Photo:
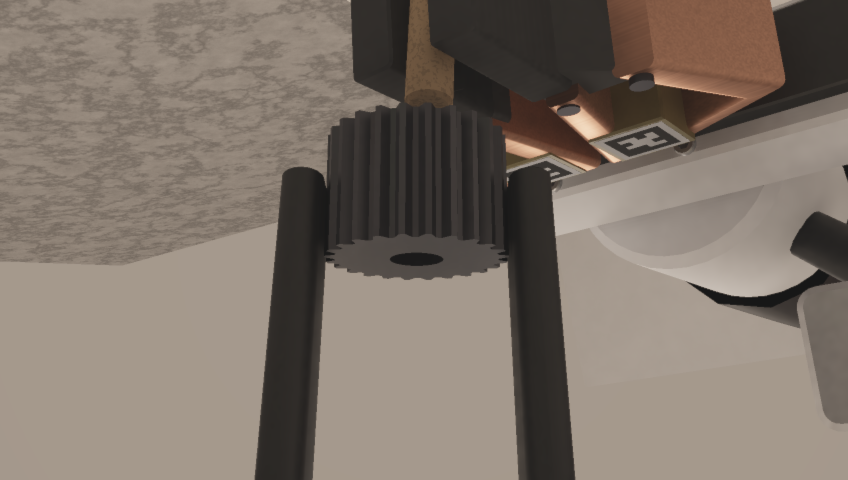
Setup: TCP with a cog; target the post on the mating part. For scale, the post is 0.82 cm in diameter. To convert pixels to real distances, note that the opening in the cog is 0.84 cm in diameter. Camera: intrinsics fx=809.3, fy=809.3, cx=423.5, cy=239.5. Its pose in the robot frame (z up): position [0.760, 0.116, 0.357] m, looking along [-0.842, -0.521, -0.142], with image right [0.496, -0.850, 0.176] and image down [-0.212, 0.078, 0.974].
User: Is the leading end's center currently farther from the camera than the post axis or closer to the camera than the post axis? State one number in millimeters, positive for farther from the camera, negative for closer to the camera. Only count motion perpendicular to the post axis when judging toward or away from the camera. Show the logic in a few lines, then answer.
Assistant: Leading end at (416, 140), post at (428, 106)
Gap along the axis ≈ 7.6 mm
Pushed straight on, it lands at (418, 100)
Its miss has a component of 5.4 px closer to the camera
Scale that way ≈ 3.22 px/mm
Offset = 5.4 / 3.22 = 1.7 mm
Answer: -1.7
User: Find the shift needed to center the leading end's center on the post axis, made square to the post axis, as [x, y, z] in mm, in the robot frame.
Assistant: [-0.7, -2.2, 0.8]
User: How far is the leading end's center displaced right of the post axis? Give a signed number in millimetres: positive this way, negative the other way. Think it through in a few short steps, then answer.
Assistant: Leading end at (416, 140), post at (428, 106)
Gap along the axis ≈ 7.6 mm
Pushed straight on, it lands at (418, 100)
Its miss has a component of 10.1 px left
Scale that way ≈ 6.01 px/mm
Offset = 10.1 / 6.01 = 1.7 mm
Answer: -1.7
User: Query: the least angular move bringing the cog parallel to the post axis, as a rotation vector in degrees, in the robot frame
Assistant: [-5, 5, -1]
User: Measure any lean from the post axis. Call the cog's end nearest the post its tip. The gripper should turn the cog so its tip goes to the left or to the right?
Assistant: So the tip goes to the right.
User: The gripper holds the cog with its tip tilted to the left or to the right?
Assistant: The tip is tilted to the left.
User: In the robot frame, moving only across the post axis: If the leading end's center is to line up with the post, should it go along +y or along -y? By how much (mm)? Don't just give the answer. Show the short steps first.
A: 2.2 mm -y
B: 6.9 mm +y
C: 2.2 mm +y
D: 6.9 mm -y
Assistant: Move right ≈ 1.7 mm, along [0.48, -0.85, 0.22]
Move farther from the camera ≈ 1.7 mm, along [-0.87, -0.43, 0.23]
y: 1.7 × -0.85 + 1.7 × -0.43 = -2.2 mm
Answer: A
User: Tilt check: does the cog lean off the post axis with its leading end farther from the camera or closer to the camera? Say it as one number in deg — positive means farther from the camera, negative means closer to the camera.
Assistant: -7
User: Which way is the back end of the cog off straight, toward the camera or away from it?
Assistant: Away from the camera, by 7°.
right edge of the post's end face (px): (448, 107)
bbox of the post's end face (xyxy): [408, 95, 448, 116]
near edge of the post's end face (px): (429, 95)
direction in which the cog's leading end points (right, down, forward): [0.00, -0.96, 0.27]
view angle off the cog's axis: 67°
